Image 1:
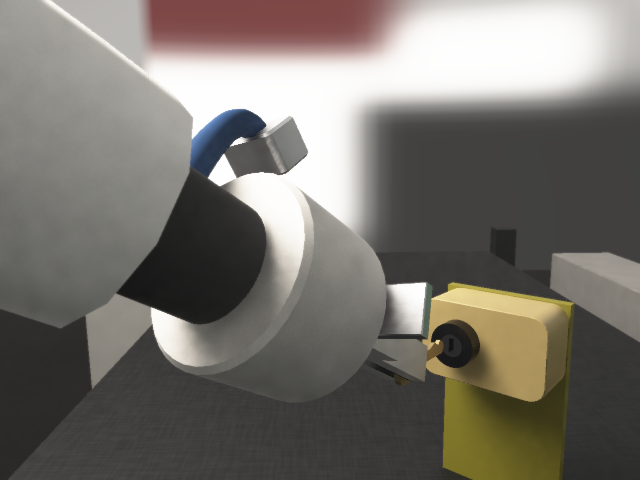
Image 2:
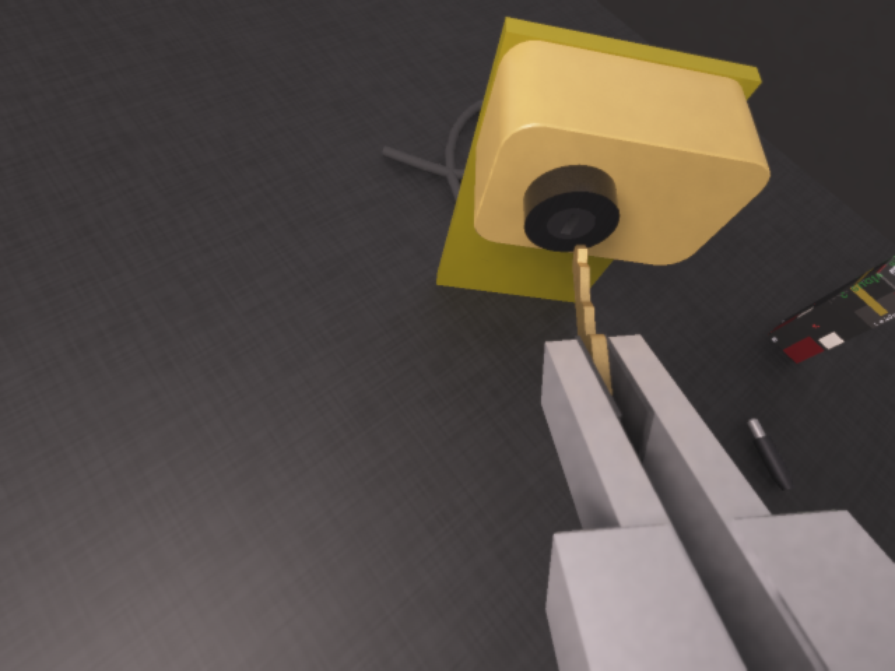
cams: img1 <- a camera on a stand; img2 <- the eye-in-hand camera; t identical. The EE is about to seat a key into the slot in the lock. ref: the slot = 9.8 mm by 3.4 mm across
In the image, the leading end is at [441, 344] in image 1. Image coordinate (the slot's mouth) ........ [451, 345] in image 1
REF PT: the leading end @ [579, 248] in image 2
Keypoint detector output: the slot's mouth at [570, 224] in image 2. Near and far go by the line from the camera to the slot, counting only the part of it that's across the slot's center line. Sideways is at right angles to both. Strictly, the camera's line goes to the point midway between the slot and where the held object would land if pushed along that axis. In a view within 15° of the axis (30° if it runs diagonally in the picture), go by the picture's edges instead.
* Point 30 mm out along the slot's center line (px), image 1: [427, 359]
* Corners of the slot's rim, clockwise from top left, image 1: [449, 338], [453, 339], [453, 353], [448, 352]
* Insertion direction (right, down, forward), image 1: [0.66, -0.13, 0.74]
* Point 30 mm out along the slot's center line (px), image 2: [577, 305]
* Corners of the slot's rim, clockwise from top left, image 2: [571, 213], [582, 215], [569, 234], [560, 233]
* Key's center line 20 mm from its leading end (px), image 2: [584, 306]
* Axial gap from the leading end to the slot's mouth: 12.8 mm
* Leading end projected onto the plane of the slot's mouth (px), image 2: [576, 214]
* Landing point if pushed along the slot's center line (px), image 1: [451, 338]
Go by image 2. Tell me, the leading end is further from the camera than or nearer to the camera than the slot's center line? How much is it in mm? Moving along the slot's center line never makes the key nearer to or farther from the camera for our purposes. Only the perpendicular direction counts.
4.3 mm nearer
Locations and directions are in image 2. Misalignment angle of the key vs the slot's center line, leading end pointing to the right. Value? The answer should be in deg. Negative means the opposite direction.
0.2
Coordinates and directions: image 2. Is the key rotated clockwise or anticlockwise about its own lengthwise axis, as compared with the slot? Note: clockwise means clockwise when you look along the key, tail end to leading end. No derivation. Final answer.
Anticlockwise
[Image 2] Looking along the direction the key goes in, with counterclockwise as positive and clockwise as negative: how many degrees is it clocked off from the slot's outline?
10.4°
